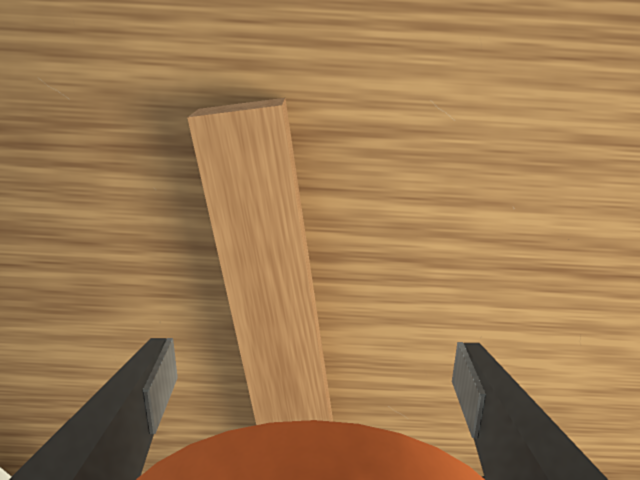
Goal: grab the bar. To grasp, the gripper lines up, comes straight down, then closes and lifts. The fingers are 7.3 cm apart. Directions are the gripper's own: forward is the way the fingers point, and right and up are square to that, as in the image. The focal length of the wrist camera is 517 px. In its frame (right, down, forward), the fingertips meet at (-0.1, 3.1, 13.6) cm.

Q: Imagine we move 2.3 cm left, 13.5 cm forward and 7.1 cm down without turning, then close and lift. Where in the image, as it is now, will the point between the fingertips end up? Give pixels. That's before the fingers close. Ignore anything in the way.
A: (274, 316)

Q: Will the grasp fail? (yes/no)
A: no

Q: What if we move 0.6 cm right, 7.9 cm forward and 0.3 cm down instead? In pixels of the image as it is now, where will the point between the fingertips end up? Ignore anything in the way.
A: (332, 245)

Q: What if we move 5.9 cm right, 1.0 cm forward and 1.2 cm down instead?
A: (518, 376)

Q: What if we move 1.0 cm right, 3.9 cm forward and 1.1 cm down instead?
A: (345, 317)

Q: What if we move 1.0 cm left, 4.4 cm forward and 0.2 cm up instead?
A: (285, 274)
